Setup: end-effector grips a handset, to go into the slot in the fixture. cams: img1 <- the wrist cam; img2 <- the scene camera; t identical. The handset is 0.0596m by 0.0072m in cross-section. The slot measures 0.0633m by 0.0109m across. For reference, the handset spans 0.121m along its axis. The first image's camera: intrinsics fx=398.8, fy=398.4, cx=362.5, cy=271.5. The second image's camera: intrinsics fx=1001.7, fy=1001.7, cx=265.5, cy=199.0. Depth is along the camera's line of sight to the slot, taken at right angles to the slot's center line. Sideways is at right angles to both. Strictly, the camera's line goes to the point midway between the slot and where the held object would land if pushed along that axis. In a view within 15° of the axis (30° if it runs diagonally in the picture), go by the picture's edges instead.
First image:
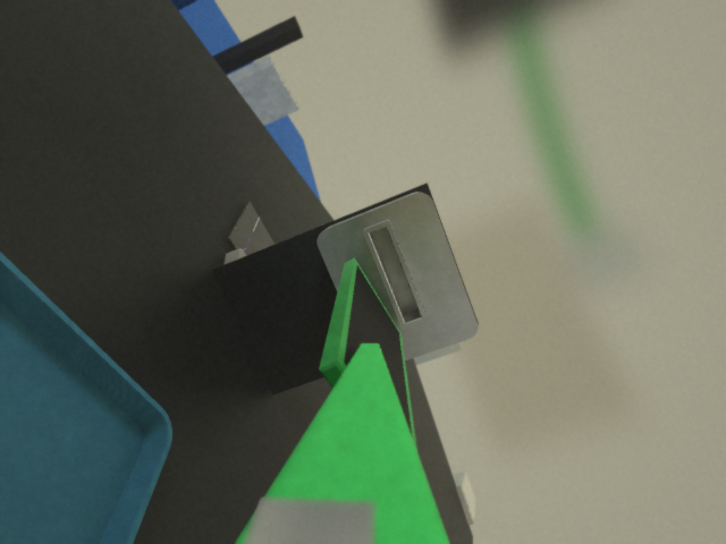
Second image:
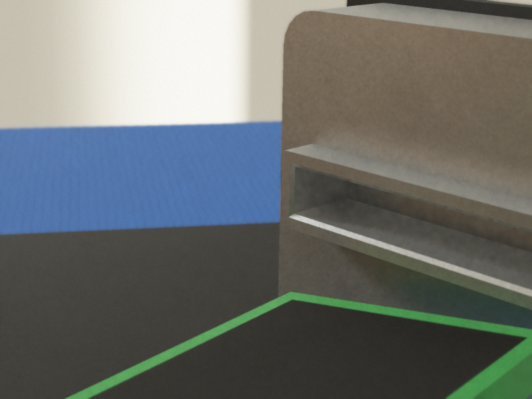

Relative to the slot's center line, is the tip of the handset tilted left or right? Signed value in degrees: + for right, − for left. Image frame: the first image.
-2
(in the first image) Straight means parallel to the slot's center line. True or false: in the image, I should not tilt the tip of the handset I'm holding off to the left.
True
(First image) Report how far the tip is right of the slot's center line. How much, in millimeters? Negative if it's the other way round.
-14
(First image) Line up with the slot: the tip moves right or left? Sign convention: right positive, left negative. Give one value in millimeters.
14
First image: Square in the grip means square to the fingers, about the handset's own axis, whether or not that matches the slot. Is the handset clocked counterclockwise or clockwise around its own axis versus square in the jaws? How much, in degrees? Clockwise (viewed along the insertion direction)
counterclockwise, 30°
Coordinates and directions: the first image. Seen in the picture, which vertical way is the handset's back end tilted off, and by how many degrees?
Down, 6°
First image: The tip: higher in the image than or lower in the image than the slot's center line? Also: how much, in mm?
lower, 14 mm
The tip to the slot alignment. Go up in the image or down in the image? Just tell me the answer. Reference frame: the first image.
up
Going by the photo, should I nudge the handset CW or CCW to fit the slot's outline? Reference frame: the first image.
Nudge it 8° CW.
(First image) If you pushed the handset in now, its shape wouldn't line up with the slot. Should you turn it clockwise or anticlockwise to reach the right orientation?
Turn it clockwise.
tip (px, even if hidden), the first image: (373, 298)
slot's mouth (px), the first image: (395, 276)
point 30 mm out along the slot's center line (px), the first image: (396, 288)
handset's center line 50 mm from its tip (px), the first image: (373, 335)
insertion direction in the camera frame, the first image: [0.07, -0.22, 0.97]
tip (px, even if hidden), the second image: (414, 326)
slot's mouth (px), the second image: (406, 225)
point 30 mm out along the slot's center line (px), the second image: (303, 261)
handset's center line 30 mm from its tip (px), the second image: (324, 380)
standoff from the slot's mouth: 5 mm
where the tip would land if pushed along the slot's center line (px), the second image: (430, 318)
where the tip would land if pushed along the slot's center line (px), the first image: (374, 296)
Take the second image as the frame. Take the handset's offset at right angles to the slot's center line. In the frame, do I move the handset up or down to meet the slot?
up
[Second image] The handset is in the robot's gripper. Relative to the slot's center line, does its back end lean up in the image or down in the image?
down
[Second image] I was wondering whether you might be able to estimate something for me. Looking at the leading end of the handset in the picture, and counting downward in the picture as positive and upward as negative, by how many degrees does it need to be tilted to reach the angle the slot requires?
+3°
